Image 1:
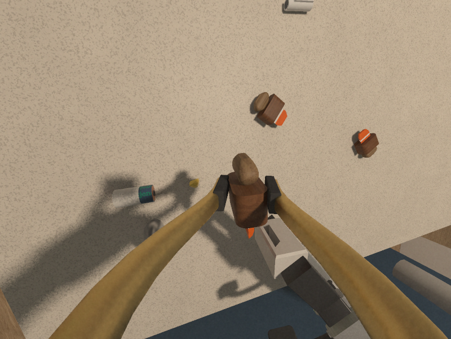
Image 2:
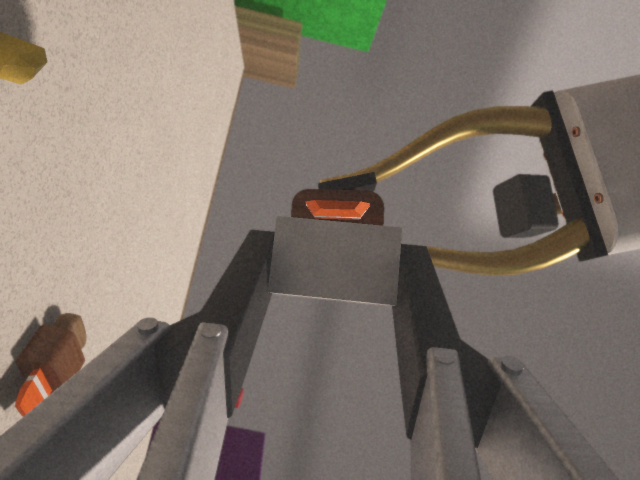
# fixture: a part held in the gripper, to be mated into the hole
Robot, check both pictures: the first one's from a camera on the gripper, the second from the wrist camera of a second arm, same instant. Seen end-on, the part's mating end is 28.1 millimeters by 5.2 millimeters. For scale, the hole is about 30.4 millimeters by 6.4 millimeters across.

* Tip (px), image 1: (248, 229)
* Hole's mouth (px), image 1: (270, 232)
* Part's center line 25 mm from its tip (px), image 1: (246, 203)
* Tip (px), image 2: (337, 204)
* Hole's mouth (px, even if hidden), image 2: (330, 250)
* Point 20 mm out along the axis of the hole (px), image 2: (330, 256)
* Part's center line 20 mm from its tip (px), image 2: (337, 213)
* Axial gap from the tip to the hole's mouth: 8 mm
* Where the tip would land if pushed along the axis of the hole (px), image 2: (337, 200)
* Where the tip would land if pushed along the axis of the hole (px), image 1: (248, 238)
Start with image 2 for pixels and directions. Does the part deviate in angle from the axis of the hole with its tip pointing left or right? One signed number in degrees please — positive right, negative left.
0
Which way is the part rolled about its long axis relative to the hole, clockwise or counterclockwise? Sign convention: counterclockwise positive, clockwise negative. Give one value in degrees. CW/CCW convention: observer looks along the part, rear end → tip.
-3
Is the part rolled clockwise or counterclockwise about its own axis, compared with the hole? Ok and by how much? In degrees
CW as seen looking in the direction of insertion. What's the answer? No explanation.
3° clockwise
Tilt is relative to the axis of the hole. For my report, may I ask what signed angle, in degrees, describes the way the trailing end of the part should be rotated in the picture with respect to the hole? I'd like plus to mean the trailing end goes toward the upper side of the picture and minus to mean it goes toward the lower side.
-2°
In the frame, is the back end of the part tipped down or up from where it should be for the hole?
up
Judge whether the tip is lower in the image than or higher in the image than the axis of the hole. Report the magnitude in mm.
20 mm higher
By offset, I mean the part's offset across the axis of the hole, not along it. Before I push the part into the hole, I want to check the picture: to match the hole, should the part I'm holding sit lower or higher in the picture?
lower
